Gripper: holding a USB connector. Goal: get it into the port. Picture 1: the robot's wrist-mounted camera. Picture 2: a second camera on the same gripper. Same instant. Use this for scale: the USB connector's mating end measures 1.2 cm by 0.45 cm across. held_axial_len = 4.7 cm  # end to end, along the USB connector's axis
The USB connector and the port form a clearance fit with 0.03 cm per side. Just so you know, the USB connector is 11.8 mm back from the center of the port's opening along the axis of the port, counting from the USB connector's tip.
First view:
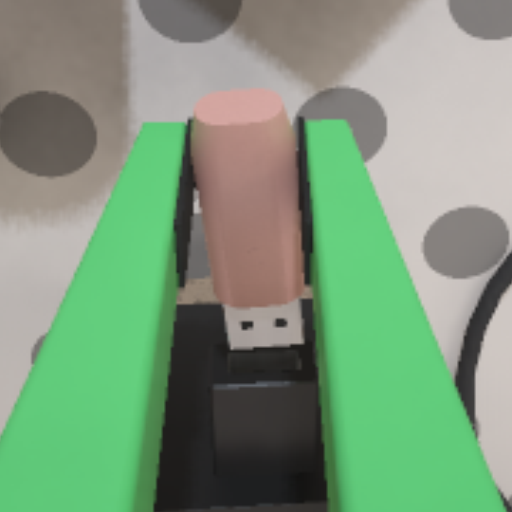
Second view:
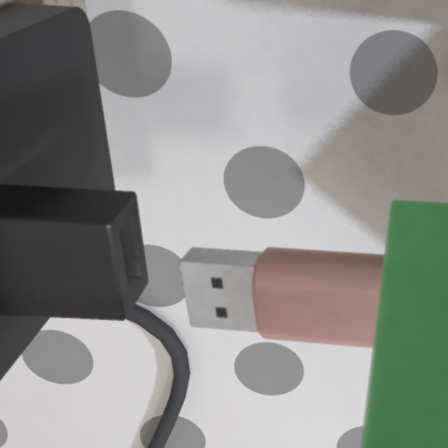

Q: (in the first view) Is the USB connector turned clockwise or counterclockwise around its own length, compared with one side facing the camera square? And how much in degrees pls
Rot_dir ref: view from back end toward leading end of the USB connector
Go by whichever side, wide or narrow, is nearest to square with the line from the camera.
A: 5° clockwise
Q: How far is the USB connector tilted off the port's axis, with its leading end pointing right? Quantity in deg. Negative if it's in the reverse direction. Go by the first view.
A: +4
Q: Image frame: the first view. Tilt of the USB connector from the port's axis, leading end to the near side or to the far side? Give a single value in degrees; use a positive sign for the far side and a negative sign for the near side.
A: +9
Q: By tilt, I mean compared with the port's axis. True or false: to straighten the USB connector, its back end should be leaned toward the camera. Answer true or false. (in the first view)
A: false
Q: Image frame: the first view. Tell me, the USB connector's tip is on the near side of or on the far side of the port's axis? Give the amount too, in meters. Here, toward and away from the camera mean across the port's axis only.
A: 0.0071 m to the near side
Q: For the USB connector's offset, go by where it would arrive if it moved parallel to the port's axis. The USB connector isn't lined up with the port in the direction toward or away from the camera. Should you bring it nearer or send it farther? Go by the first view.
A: Farther
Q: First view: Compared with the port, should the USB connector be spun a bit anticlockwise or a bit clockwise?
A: anticlockwise
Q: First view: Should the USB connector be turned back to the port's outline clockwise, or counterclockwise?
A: counterclockwise
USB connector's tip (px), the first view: [266, 336]
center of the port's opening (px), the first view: [263, 361]
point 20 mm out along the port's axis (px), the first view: [262, 269]
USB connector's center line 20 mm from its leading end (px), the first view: [255, 248]
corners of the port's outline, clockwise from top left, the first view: [226, 353], [298, 349], [300, 370], [227, 373]
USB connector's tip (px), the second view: [190, 286]
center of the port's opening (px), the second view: [131, 255]
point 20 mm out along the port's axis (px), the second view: [253, 262]
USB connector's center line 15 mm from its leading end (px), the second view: [283, 294]
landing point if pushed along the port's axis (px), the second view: [113, 283]
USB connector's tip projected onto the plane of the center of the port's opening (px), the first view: [267, 390]
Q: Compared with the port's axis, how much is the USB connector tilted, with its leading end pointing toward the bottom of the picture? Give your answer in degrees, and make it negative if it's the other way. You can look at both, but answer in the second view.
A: -1
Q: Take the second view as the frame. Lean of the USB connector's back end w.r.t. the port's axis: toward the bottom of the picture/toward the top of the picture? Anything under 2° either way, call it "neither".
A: neither
